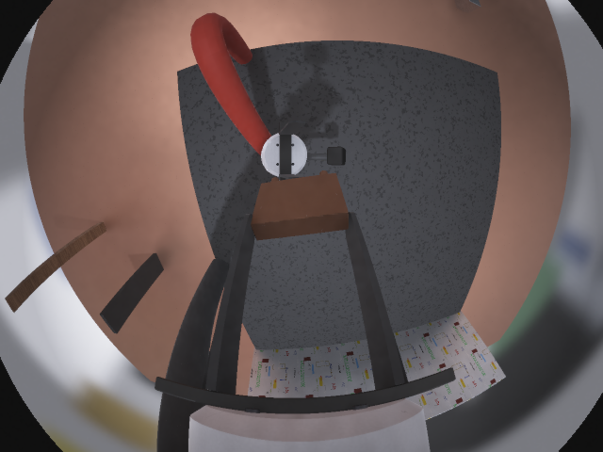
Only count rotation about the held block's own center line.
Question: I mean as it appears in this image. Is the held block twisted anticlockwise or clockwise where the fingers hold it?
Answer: Anticlockwise
